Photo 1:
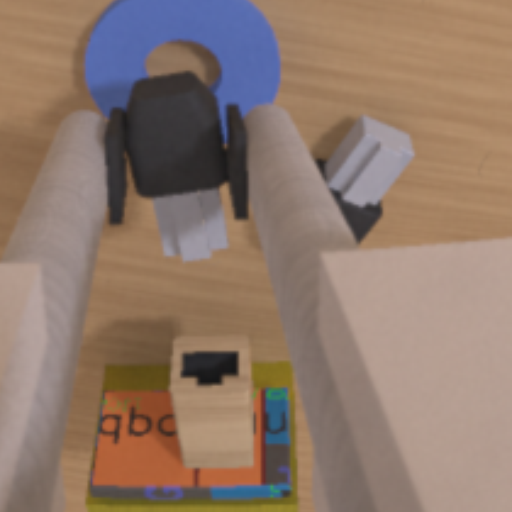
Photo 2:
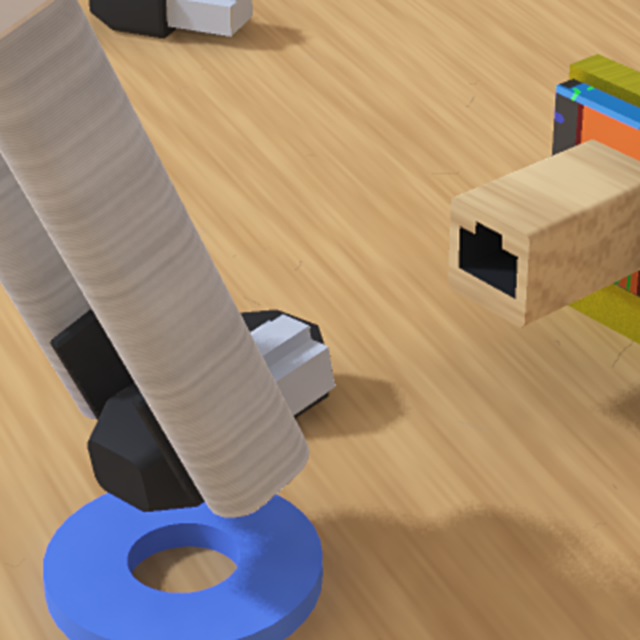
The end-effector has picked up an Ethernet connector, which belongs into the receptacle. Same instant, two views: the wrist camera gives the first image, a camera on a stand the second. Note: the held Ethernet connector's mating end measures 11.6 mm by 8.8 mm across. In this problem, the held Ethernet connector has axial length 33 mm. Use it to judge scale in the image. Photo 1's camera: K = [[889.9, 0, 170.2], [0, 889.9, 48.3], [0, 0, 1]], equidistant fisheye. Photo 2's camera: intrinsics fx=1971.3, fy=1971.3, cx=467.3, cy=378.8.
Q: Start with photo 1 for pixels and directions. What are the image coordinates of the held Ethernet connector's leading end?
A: (196, 242)

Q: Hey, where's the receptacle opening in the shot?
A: (210, 364)

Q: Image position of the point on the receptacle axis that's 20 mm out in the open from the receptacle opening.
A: (202, 301)

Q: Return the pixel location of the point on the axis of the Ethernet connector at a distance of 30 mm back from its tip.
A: (167, 101)

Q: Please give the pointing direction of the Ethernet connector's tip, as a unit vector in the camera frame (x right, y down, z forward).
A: [0.18, 0.90, 0.41]

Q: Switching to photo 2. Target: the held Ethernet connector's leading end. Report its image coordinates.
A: (303, 352)

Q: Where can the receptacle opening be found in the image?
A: (487, 262)

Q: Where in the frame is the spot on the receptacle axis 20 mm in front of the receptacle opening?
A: (386, 308)

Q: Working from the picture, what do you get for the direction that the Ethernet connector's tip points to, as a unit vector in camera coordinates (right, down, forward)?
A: [0.66, -0.48, 0.58]

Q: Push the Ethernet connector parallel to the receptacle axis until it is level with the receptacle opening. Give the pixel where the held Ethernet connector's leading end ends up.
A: (487, 269)

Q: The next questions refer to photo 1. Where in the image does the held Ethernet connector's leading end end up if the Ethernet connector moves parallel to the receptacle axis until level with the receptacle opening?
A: (210, 360)

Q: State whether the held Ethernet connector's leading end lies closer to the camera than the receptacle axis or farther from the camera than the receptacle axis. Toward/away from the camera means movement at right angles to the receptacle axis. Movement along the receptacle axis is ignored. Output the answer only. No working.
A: Farther

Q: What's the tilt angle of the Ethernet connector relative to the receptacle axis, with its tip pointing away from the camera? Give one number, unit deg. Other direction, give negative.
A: -7

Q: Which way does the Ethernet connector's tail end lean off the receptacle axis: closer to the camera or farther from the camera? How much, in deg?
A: Farther, 7 degrees

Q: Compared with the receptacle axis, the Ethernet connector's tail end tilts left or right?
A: Left
